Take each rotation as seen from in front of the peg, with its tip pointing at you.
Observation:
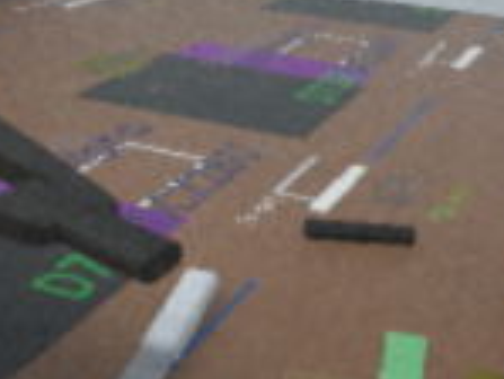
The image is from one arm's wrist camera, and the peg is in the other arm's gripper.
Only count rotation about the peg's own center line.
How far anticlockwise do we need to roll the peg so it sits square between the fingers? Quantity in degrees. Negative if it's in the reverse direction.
-14.1
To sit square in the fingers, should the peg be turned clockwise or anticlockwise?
Clockwise
